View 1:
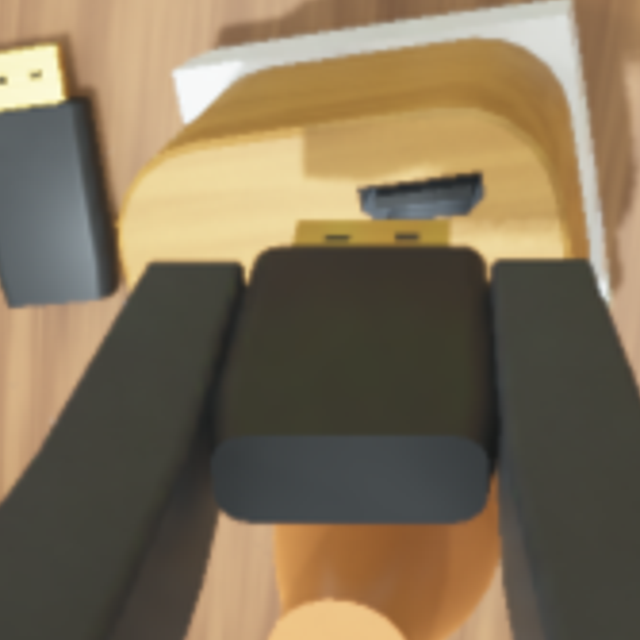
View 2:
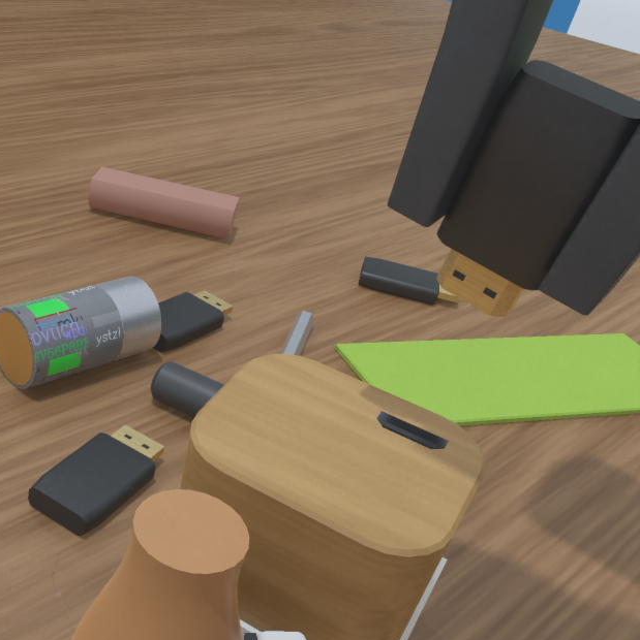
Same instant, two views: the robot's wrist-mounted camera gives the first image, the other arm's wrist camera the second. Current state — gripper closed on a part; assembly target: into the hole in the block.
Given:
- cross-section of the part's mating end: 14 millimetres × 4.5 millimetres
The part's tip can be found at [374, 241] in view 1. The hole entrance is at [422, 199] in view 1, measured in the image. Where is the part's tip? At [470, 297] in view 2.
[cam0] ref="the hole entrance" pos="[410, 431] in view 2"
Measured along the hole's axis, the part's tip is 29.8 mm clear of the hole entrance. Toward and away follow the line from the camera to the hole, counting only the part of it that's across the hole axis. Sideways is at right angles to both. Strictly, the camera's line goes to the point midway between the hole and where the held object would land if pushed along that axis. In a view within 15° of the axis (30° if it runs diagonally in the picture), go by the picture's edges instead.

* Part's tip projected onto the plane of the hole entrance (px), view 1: [414, 151]

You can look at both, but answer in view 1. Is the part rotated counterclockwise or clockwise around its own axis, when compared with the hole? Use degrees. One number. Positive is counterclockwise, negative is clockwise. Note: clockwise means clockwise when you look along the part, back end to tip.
-9

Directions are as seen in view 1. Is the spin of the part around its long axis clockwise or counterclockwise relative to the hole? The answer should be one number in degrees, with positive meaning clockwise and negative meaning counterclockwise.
9
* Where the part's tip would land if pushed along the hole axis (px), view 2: [420, 417]
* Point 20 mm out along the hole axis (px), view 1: [398, 262]
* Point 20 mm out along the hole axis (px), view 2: [442, 353]

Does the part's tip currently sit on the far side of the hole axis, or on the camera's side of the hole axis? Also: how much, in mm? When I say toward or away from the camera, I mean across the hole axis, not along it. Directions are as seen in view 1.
4.9 mm to the camera's side

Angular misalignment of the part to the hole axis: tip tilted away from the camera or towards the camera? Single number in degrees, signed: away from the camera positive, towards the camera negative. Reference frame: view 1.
-1

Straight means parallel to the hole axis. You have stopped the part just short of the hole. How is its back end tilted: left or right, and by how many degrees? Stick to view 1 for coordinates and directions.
Right, 7°
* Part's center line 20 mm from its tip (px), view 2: [520, 205]
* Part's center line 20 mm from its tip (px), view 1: [364, 341]

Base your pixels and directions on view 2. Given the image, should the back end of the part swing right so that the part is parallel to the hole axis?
No

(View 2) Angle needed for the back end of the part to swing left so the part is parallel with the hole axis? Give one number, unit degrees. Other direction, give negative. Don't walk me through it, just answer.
5
